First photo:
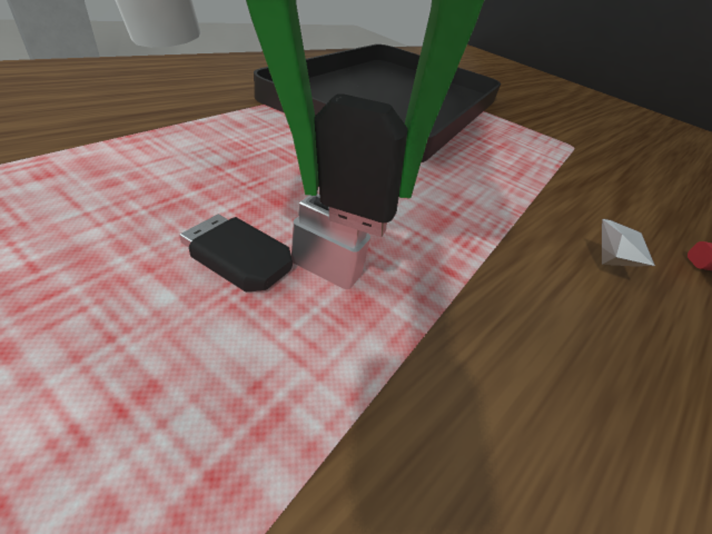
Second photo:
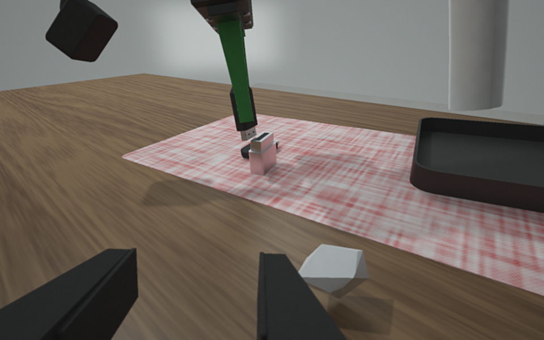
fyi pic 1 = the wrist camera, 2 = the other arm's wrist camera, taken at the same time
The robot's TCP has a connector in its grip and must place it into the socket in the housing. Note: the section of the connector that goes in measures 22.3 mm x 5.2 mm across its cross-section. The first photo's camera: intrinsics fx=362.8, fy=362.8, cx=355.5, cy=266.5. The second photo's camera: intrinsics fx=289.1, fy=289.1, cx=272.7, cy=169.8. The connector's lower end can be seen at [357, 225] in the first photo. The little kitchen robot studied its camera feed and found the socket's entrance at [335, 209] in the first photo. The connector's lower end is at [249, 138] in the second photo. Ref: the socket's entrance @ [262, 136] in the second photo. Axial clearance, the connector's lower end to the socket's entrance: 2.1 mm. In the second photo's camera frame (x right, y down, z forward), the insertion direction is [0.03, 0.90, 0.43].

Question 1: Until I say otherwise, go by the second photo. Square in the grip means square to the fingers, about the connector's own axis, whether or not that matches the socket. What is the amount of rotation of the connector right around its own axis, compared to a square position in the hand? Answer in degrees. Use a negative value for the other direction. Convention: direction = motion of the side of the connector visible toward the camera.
-23
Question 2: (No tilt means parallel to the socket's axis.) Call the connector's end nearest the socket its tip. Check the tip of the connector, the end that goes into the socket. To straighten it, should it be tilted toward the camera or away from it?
Away from it
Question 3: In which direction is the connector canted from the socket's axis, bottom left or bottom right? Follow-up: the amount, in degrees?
right, 6°
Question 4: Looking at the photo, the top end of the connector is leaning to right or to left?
left
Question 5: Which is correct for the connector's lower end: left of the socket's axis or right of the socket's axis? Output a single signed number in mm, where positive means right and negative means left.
-11.7
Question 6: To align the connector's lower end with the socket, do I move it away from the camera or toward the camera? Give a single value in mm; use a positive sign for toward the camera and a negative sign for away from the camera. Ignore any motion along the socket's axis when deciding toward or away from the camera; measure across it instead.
-8.8
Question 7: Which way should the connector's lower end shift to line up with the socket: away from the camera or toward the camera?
away
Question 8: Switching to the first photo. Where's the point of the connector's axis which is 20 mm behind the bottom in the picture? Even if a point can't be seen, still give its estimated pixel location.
[358, 181]
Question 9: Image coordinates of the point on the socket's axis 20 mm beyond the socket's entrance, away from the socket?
[341, 164]
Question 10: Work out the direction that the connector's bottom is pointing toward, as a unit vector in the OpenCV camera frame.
[-0.02, 0.66, 0.75]
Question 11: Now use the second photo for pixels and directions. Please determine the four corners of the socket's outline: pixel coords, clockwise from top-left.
[253, 139], [264, 132], [270, 132], [259, 140]
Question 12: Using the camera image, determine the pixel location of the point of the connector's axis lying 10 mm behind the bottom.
[247, 127]
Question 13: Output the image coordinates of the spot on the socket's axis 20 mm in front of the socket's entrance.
[261, 115]
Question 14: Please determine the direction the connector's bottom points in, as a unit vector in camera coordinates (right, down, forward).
[0.15, 0.94, 0.30]
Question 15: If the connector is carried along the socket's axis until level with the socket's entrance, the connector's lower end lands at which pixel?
[249, 140]
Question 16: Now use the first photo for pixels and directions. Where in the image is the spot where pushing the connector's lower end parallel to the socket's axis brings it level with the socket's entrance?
[356, 229]
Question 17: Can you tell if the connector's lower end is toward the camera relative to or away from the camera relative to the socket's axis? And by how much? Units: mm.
toward, 10.9 mm
